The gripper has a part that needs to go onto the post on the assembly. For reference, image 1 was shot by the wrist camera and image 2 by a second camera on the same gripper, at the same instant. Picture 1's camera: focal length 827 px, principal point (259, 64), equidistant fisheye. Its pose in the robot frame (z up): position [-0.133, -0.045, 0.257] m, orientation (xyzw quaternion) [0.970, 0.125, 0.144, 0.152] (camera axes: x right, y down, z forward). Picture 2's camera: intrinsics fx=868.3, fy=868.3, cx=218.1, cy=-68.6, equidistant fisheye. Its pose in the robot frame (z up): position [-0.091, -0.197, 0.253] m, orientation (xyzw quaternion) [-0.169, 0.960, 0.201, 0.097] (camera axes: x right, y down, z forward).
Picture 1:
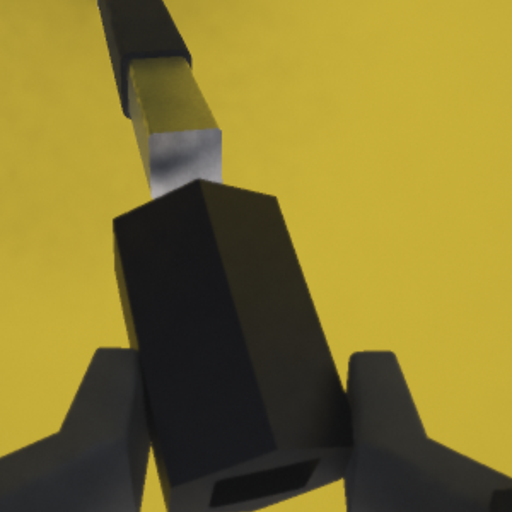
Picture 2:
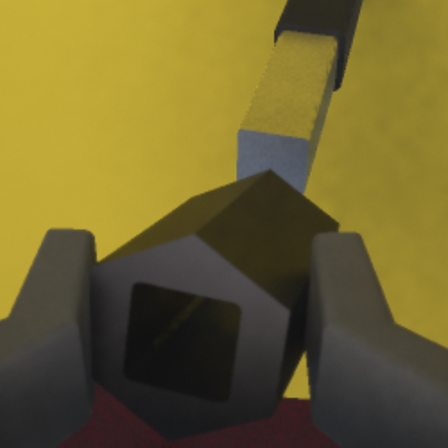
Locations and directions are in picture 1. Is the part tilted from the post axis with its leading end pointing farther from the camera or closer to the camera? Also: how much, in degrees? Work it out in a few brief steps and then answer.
Leading end at (192, 233)
30 mm back along its center line: (243, 419)
If it were straight, that would be at (237, 362)
The difference has a component of 71.6 px farther from the camera
At about 5.75 px/mm, that's 71.6 / 5.75 = 12.5 mm
Its rear end leans asin(12.5 / 30) = 25° that way, so its leading end points closer to the camera
Answer: 25° closer

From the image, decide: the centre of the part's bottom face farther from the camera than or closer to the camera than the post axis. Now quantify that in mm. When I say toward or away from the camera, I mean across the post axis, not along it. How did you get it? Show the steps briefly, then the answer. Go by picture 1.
Picture 1: leading end at (192, 233), post at (186, 164)
Picture 2: leading end at (259, 251), post at (271, 162)
Let g be the gap along the axis, d the offset away from picture 1's camera, and s the offset to the right in picture 1
s ≈ -2.7 mm
In picture 1 it looks 9.9 mm out along the axis: 0.47 g + 0.88 d + 0.02 s = 9.9
In picture 2 it looks 13.9 mm out along the axis: 0.61 g - 0.69 d + 0.38 s = 13.9
Solving: g = 23.2 mm, d = -1.1 mm
Answer: 1.1 mm closer

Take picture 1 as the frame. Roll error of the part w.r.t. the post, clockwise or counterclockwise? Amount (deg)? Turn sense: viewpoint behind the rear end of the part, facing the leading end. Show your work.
Across its leading end, its midline runs from (113, 244) to (269, 221)
Matched to the post, that would run from (113, 244) to (269, 222)
So it's rolled about 1° counterclockwise
Answer: 1° counterclockwise
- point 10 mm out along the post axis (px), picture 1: (196, 191)
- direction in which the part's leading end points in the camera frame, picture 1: [-0.26, -0.69, 0.68]
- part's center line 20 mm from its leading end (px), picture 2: (225, 291)
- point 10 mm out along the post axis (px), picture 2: (259, 196)
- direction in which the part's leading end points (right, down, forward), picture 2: [0.27, 0.07, 0.96]
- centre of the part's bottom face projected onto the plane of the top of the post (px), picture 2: (287, 166)
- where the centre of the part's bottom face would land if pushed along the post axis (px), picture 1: (169, 164)
